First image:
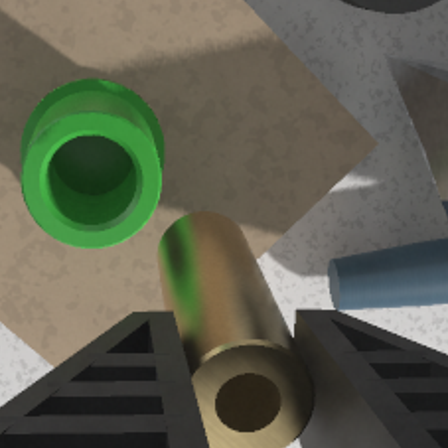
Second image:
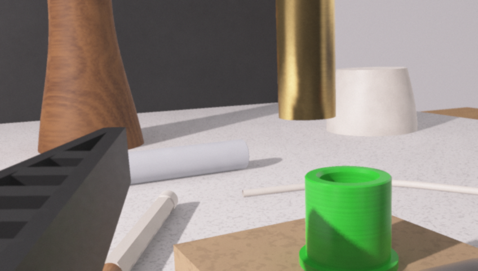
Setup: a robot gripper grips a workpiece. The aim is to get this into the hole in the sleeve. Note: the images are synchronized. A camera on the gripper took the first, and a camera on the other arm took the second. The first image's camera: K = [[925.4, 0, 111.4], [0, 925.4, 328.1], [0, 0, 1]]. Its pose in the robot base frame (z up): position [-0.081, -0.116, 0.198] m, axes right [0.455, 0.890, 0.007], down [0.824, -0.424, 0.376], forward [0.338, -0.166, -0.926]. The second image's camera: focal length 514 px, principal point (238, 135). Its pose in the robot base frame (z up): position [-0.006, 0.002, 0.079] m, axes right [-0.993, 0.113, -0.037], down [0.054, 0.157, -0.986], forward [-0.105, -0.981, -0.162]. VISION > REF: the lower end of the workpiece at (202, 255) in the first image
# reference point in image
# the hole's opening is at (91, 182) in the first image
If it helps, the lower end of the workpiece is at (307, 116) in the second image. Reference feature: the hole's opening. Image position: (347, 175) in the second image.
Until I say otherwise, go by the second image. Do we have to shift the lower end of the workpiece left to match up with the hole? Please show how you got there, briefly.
Tip at (307, 116), hole at (347, 175)
Gap along the axis ≈ 18.6 mm
Pushed straight in, it lands at (308, 189)
Its miss has a component of 39.4 px left
Scale that way ≈ 3.82 px/mm
Offset = 39.4 / 3.82 = 10.3 mm
Answer: No
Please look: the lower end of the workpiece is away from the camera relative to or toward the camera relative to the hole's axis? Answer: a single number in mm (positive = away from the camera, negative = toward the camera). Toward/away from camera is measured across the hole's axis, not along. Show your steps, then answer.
The second image: tip at (307, 116), hole at (347, 175)
The first image: tip at (202, 255), hole at (91, 182)
Let g be the gap along the axis, d the offset away from the second image's camera, and s the offset to the right in the second image
s ≈ -10.3 mm
In the second image it looks 14.2 mm out along the axis: 0.97 g + 0.24 d + 0.01 s = 14.2
In the first image it looks 17.7 mm across the axis (right is positive): -0.97 d - 0.26 s = 17.7
Solving: g = 18.6 mm, d = -15.5 mm
Answer: -15.5
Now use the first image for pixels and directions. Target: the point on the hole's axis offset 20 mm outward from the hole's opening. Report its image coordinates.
(89, 212)
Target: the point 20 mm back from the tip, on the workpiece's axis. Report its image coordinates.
(217, 302)
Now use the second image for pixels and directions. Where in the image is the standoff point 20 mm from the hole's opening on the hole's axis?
(347, 103)
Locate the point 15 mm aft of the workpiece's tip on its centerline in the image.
(306, 55)
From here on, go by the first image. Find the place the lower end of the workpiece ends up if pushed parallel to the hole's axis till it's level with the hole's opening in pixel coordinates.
(192, 223)
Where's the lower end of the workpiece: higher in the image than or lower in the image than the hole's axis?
Lower
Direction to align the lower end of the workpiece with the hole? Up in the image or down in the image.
Up
